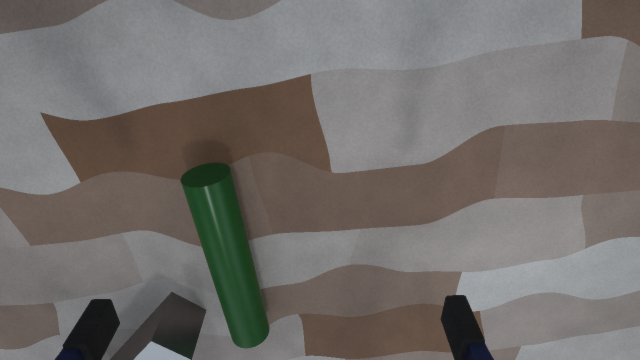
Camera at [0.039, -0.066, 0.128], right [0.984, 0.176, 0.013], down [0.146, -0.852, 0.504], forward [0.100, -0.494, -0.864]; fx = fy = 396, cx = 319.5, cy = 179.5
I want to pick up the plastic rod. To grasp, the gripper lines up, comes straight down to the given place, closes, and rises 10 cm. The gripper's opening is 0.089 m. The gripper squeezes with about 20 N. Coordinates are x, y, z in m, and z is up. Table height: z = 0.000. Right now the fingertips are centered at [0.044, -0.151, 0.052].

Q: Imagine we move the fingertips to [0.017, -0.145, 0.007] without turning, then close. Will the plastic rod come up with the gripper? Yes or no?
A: Yes

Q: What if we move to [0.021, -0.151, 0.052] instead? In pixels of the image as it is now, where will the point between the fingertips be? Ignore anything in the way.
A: [194, 299]

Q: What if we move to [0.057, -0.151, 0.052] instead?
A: [326, 314]

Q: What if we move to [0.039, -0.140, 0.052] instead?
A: [265, 276]

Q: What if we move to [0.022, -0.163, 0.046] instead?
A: [203, 312]
